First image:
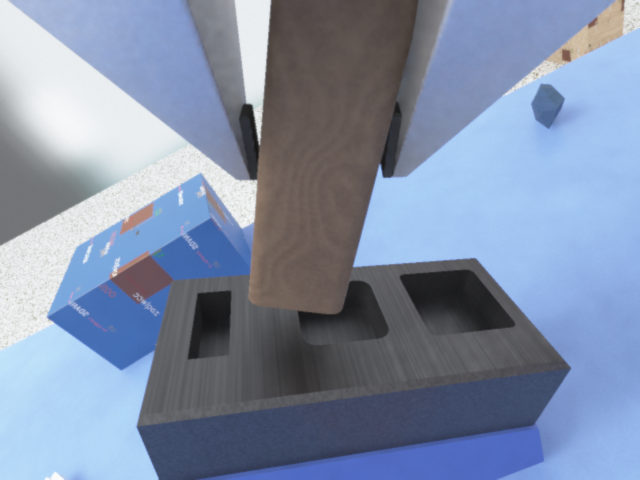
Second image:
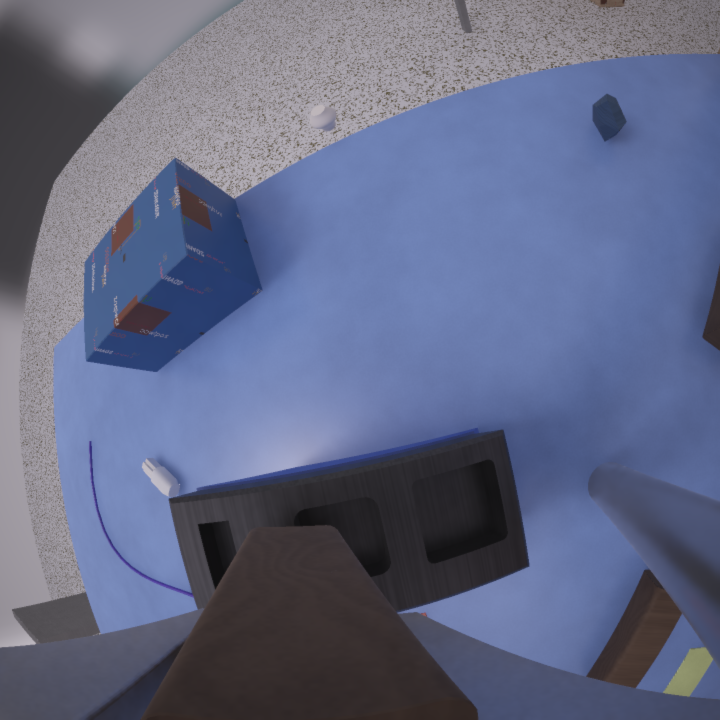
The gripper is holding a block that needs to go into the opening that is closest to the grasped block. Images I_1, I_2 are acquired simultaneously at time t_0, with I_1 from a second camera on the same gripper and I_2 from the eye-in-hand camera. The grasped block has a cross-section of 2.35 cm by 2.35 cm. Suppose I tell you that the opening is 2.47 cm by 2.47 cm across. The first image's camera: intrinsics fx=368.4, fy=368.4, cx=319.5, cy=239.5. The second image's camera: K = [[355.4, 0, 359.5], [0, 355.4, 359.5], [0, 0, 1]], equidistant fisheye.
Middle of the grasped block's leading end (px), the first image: (297, 280)
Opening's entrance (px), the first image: (339, 309)
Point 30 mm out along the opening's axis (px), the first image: (347, 222)
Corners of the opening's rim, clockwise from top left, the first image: (293, 285), (367, 279), (392, 337), (303, 346)
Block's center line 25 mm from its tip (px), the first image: (311, 196)
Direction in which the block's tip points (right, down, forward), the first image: [-0.16, 0.83, 0.53]
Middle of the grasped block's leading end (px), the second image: (296, 570)
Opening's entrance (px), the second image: (342, 543)
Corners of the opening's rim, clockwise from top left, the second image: (291, 511), (375, 494), (393, 571), (310, 588)
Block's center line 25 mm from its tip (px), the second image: (298, 608)
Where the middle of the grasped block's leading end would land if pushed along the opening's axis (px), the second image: (300, 555)
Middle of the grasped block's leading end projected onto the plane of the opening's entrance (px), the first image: (297, 316)
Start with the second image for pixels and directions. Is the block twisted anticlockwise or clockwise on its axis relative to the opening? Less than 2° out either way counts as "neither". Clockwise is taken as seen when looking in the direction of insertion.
Clockwise
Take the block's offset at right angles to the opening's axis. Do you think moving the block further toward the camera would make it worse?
No
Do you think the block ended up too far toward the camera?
No
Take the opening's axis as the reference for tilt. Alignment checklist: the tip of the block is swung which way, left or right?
left
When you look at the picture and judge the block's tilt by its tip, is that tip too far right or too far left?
The tip is too far left.
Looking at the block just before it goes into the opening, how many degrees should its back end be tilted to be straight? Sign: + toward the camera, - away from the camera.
-2°
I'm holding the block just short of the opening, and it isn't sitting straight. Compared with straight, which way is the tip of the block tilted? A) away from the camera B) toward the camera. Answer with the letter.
A
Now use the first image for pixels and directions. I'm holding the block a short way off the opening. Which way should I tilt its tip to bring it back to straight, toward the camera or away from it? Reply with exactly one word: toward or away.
away
